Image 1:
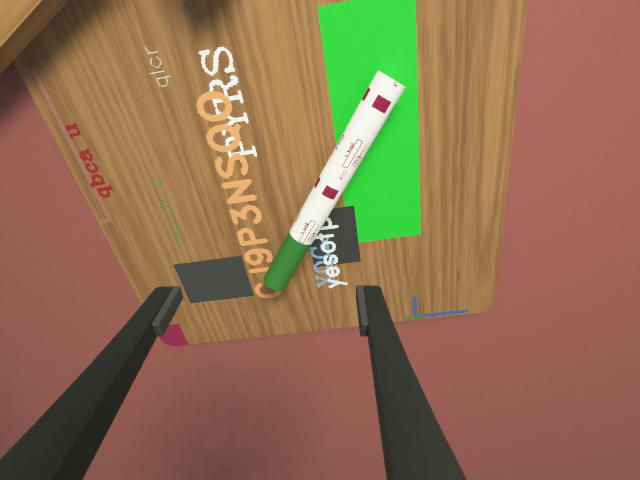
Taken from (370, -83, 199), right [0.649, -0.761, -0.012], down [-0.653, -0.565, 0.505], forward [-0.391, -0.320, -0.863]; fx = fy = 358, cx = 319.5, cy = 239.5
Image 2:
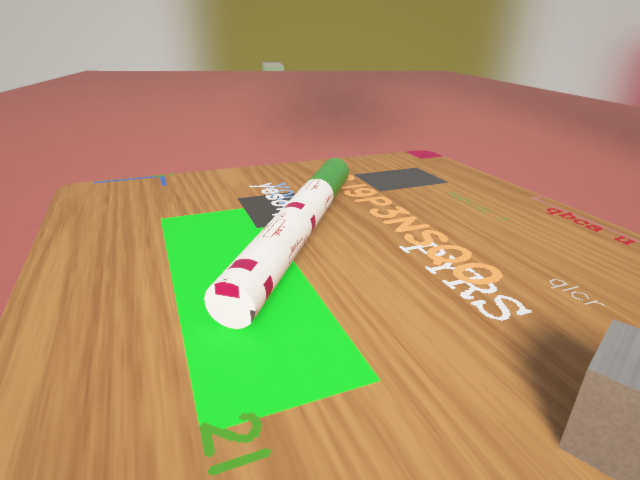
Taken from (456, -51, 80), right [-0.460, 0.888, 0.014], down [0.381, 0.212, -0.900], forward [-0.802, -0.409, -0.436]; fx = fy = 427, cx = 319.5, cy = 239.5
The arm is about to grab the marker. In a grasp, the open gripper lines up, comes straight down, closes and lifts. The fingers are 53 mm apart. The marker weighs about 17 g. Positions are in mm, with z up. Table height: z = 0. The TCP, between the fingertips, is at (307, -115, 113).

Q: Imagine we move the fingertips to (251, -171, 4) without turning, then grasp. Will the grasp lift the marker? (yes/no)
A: no

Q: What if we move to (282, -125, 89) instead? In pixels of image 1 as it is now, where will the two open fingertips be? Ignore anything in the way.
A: (194, 303) and (327, 303)

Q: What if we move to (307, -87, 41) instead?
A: (182, 160) and (299, 159)

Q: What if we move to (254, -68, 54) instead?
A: (81, 228) and (194, 227)

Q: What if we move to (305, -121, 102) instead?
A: (208, 286) and (364, 285)
